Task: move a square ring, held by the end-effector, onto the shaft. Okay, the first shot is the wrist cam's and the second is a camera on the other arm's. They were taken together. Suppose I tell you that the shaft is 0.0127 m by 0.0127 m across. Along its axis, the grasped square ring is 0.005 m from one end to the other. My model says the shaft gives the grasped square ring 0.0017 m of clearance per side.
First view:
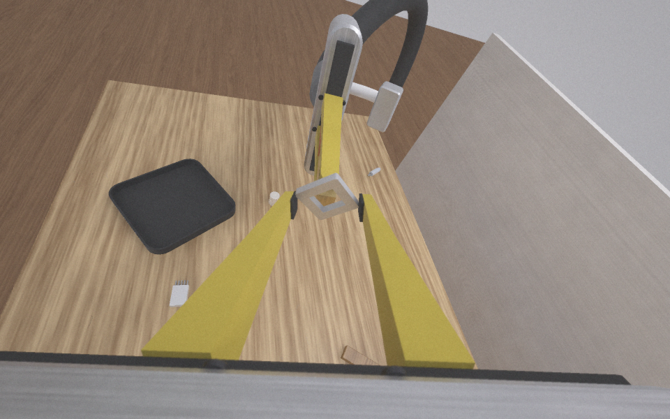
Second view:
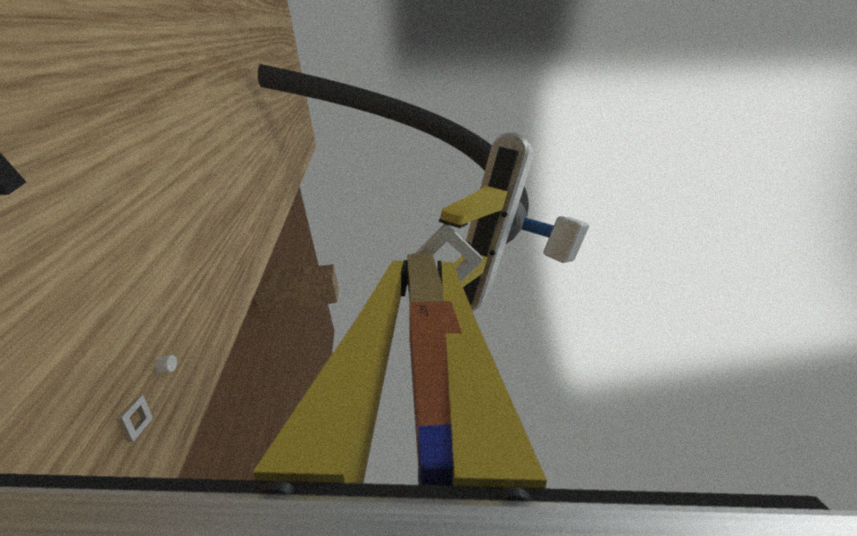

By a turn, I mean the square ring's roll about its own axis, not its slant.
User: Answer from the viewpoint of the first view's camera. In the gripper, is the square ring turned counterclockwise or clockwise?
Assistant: counterclockwise

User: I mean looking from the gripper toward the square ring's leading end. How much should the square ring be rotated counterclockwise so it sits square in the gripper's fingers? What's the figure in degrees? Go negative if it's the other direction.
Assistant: -31

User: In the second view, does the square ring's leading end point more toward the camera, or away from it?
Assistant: toward
